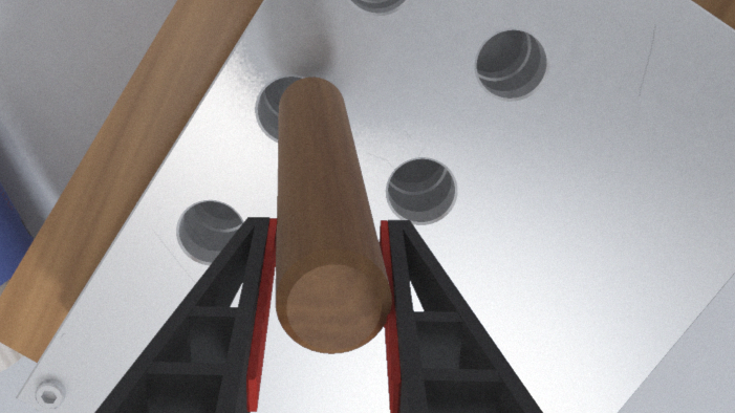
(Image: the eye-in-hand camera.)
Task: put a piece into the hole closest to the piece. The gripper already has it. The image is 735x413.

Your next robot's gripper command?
Tilt the piece's rear end 4 degrees left, pivoting on its leading end. Shift the piece 3.9 mm left and 2.6 mm down in the image. Then slide it straight in.

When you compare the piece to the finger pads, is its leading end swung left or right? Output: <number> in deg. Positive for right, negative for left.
-4

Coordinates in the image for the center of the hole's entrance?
[291, 110]

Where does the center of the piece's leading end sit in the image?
[311, 107]

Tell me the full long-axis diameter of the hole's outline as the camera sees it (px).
68 px

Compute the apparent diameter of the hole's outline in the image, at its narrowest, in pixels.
66 px

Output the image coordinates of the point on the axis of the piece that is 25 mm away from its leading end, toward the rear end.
[317, 154]

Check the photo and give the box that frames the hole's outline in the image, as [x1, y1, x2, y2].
[257, 77, 325, 143]

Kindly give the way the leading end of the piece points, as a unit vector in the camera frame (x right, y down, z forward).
[-0.04, -0.28, 0.96]

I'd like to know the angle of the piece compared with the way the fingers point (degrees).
8 degrees

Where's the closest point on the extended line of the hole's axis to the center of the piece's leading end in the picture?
[289, 122]
